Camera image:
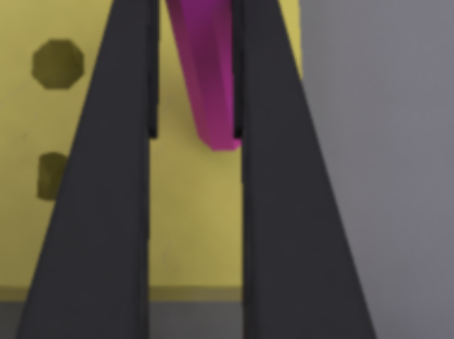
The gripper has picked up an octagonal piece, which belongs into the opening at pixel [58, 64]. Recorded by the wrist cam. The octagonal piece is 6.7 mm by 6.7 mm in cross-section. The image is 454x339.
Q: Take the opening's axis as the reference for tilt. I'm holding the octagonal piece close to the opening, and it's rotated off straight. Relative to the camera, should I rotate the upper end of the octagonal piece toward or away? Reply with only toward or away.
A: toward
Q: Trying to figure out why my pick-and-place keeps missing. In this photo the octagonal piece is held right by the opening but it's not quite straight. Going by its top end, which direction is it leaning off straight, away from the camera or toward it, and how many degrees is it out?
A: Away from the camera, 7°
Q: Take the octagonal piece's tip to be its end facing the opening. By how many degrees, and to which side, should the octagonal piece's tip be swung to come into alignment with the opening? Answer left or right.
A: 4 degrees, left
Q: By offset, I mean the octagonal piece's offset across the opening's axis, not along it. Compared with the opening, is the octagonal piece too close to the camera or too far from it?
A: Too close
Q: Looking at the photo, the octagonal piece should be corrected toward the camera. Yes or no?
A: No
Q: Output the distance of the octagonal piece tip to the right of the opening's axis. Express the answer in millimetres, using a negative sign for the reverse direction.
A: +20
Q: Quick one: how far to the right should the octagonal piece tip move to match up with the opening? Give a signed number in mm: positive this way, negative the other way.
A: -20
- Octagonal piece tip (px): x=223, y=126
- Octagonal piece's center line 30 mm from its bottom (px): x=204, y=18
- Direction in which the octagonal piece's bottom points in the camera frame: [0.09, 0.53, 0.84]
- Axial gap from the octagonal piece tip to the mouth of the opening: 2 mm
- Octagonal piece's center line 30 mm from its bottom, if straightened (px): x=230, y=49
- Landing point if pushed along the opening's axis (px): x=223, y=131
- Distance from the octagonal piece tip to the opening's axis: 24 mm
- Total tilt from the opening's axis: 8°
